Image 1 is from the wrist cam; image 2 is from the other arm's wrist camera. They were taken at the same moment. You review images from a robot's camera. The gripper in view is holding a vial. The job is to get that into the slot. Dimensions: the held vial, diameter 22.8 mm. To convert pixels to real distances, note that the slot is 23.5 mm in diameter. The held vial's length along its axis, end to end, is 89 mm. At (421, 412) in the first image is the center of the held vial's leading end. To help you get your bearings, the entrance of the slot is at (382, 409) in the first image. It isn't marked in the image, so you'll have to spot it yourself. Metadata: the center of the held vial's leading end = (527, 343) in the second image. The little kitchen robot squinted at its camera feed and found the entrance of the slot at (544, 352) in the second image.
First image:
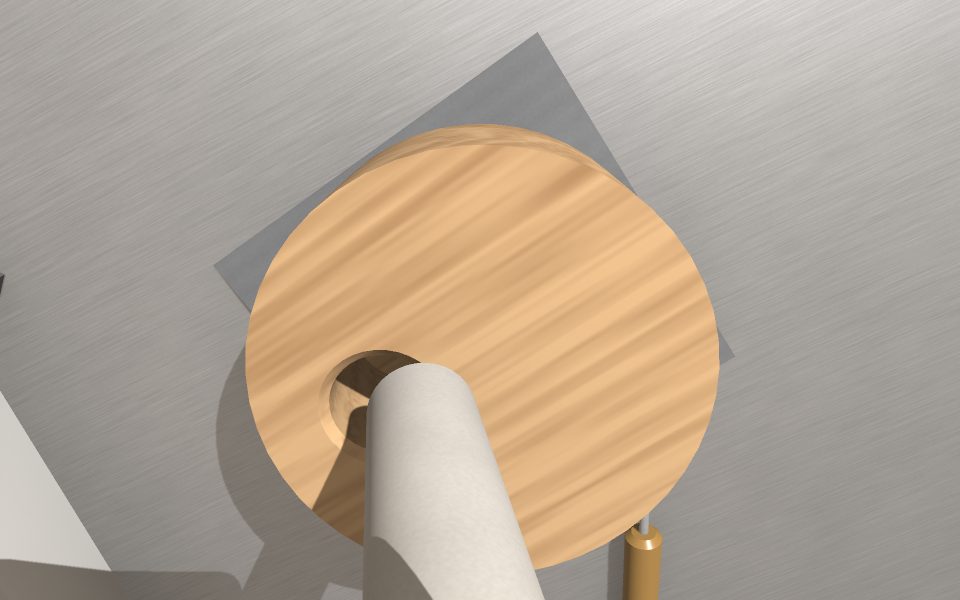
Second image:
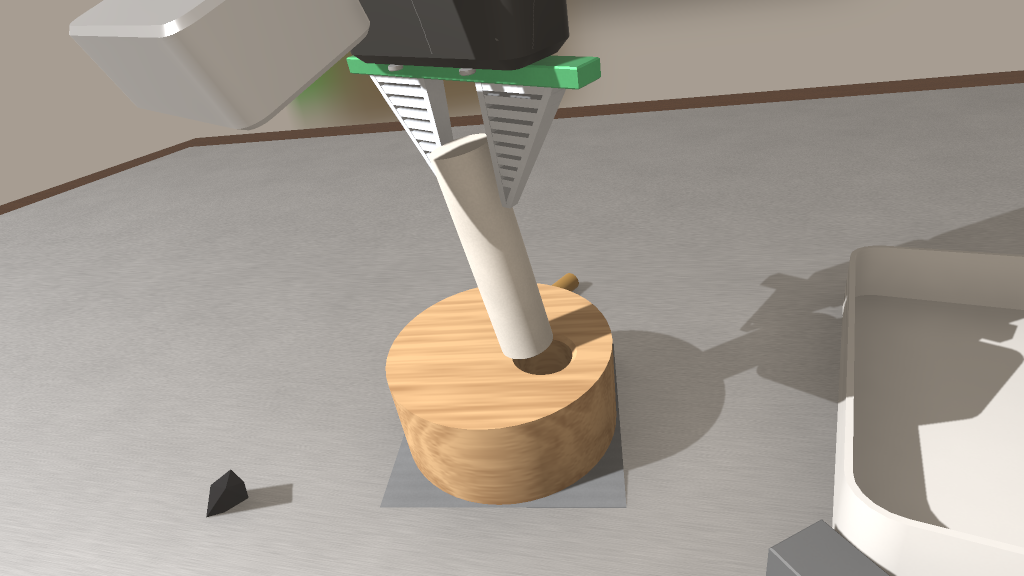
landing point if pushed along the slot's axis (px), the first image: (422, 408)
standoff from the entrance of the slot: 1.8 mm
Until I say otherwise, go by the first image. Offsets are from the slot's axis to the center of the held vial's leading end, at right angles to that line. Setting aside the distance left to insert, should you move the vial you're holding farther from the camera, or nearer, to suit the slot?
Farther
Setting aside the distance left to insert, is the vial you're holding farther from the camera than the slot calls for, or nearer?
Nearer
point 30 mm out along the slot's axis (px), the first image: (360, 493)
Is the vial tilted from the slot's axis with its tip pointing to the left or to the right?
left
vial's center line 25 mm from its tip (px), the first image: (431, 472)
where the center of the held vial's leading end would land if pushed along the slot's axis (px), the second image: (528, 346)
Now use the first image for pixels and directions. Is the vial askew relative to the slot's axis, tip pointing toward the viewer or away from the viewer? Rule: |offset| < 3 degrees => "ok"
away
